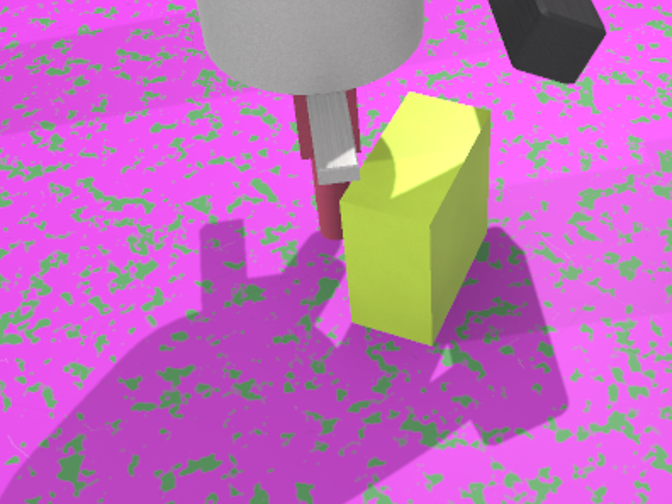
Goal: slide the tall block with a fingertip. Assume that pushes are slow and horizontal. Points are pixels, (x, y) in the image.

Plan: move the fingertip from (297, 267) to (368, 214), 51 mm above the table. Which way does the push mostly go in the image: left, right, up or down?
right

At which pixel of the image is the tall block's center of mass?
(420, 217)

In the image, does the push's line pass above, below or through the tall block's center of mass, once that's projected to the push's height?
Through it

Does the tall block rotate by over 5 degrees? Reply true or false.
false
